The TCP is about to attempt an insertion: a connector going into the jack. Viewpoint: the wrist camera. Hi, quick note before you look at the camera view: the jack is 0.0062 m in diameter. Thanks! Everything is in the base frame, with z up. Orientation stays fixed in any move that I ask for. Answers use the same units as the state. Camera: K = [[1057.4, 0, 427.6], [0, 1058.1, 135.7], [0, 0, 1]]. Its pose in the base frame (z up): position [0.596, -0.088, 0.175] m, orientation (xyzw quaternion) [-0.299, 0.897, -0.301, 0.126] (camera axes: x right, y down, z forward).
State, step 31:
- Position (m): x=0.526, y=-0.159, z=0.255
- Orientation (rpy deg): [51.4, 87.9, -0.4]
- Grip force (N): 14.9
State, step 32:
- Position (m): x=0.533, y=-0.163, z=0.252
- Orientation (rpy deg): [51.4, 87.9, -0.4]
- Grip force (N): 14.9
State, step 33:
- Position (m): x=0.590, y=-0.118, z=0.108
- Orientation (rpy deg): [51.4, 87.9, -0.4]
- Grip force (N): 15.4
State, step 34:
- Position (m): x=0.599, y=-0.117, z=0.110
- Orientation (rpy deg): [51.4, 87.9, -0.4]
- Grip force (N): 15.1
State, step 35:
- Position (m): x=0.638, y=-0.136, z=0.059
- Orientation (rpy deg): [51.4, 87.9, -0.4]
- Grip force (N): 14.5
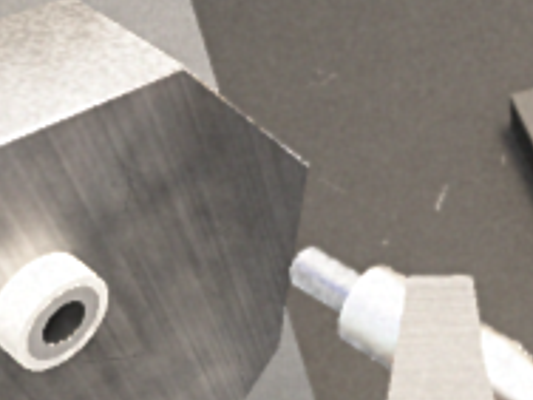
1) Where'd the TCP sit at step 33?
x=0.590, y=-0.118, z=0.108
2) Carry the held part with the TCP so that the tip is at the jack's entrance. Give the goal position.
x=0.652, y=-0.111, z=0.066
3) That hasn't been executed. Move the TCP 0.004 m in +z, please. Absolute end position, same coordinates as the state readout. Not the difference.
x=0.638, y=-0.136, z=0.063
